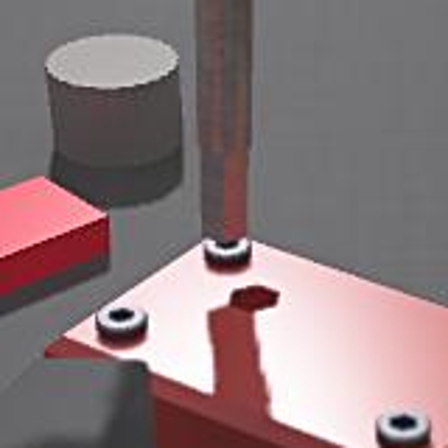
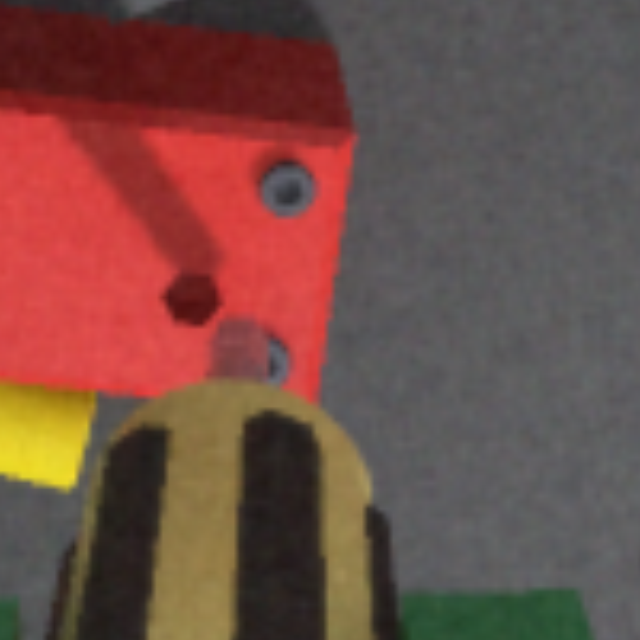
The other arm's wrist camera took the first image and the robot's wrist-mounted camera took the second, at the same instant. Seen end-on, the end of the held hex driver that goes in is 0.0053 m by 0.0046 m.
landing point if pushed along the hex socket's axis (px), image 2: (238, 317)
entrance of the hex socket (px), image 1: (254, 298)
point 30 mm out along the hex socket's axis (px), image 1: (242, 14)
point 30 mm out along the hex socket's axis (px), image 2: (191, 431)
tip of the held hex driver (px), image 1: (224, 232)
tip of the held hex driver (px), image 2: (239, 339)
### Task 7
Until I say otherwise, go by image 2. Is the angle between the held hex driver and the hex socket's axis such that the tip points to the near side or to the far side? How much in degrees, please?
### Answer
near side, 1°
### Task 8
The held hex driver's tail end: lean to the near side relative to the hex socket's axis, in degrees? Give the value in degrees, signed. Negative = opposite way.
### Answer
-1
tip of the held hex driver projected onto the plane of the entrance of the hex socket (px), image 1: (227, 280)
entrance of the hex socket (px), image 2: (192, 299)
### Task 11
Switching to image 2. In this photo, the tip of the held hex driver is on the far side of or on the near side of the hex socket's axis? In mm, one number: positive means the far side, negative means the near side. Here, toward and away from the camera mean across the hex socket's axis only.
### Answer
+1.9
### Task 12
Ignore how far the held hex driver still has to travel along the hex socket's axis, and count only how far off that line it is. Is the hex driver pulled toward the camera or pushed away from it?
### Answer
pushed
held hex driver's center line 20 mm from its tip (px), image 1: (224, 45)
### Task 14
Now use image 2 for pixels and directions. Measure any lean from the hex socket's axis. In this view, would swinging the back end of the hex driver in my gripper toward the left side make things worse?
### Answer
Yes
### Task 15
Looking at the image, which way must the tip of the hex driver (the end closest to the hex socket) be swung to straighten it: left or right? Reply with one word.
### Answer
left
